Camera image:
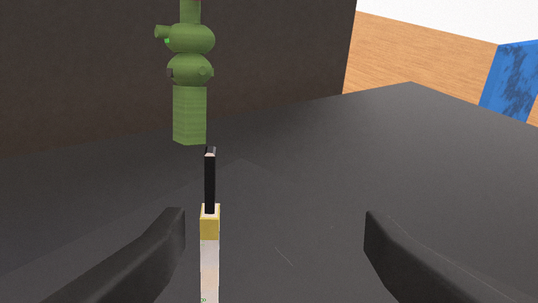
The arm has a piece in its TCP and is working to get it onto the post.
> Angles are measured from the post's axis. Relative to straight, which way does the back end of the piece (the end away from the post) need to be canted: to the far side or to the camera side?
Camera side

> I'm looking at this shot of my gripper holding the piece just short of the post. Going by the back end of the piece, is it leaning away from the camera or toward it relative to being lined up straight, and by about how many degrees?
Away from the camera, 17°

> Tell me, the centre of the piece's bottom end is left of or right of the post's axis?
left

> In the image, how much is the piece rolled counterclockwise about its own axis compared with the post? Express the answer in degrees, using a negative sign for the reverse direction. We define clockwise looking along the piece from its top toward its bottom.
30

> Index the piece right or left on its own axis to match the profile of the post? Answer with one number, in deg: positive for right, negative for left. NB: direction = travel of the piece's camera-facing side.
-30

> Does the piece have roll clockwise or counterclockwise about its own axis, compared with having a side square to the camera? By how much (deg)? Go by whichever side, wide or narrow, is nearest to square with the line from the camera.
counterclockwise, 24°
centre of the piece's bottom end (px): (189, 142)
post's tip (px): (210, 149)
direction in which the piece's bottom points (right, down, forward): [-0.04, 0.98, 0.20]
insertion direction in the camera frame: [-0.07, 0.88, 0.47]
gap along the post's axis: 2 mm
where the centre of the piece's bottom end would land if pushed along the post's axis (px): (189, 148)
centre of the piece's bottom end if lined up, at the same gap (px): (210, 143)
